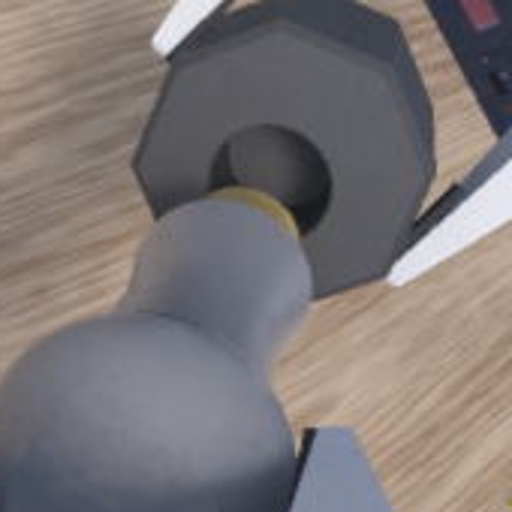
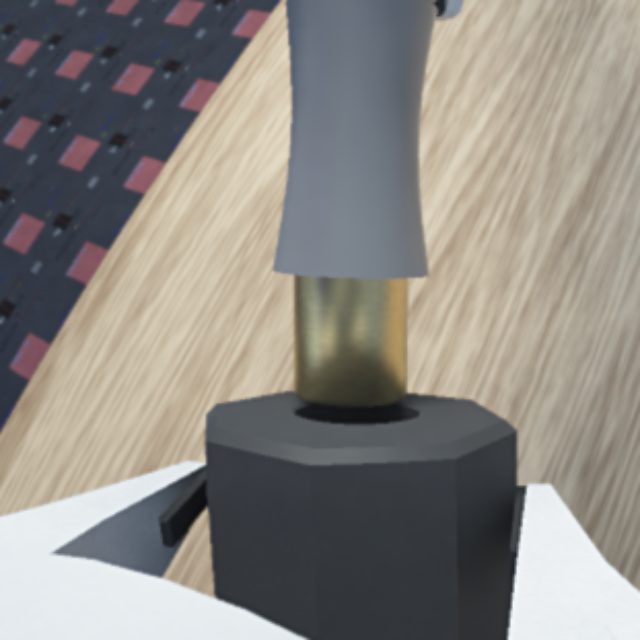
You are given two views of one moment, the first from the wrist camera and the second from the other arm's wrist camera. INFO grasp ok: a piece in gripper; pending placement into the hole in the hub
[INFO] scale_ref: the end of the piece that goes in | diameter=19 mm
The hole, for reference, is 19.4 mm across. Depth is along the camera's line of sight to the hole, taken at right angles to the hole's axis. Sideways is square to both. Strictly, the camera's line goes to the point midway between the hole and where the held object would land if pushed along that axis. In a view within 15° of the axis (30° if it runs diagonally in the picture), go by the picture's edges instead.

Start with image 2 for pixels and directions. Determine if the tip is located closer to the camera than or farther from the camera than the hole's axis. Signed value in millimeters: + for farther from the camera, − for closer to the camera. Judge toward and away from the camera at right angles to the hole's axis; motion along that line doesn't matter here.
10.4

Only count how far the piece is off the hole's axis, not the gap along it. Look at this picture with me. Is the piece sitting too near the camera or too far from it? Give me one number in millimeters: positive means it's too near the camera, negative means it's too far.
-10.4 mm

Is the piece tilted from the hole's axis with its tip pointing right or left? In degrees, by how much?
Left, 1 deg

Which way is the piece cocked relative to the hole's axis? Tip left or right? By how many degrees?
Left, 1 deg

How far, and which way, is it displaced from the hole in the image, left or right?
1.1 mm left

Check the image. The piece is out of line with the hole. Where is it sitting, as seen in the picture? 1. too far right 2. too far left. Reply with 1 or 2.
2

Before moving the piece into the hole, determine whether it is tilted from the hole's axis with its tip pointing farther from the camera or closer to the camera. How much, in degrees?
Farther, 1 deg
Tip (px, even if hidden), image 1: [241, 243]
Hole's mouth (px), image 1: [269, 186]
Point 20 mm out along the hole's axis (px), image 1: [252, 225]
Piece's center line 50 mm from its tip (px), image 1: [182, 367]
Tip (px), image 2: [350, 395]
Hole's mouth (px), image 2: [357, 411]
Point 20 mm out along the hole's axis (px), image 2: [356, 282]
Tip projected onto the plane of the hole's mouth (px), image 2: [350, 398]
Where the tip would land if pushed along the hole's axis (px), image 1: [241, 241]

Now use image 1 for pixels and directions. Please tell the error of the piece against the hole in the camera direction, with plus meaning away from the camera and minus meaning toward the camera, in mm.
+10.5 mm

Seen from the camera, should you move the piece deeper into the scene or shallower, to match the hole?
Shallower

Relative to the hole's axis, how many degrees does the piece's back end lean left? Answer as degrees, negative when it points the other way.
1
